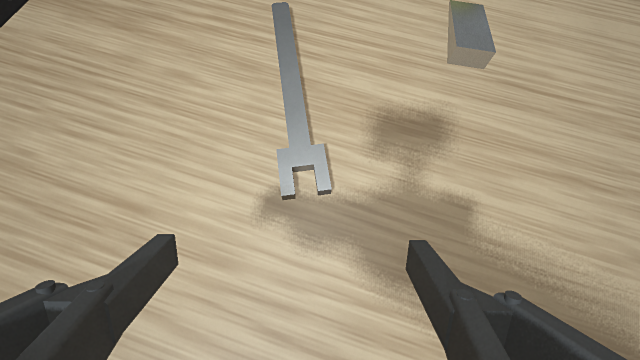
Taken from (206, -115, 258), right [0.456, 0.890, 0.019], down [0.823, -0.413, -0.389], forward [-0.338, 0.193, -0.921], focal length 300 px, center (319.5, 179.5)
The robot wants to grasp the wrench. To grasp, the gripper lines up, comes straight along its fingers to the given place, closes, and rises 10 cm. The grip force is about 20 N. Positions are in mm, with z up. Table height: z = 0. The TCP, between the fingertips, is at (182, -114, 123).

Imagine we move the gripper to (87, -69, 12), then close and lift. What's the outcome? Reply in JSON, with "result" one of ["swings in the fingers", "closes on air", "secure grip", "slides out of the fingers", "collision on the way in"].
{"result": "swings in the fingers"}

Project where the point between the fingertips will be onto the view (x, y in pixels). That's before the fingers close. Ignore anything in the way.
(300, 157)

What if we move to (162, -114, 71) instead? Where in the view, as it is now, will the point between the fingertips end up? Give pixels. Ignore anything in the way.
(284, 238)

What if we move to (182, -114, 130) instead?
(291, 249)

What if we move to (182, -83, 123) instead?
(353, 221)

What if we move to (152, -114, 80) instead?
(276, 219)

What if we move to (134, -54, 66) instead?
(345, 166)

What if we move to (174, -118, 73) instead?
(285, 258)

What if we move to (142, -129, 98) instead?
(239, 207)
